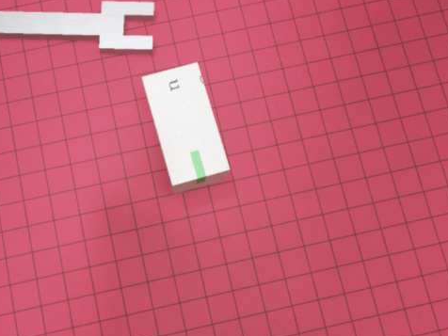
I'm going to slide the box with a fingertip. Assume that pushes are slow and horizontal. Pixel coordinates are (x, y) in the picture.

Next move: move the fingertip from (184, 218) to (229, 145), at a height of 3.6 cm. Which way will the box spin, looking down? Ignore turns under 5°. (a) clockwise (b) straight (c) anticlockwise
c
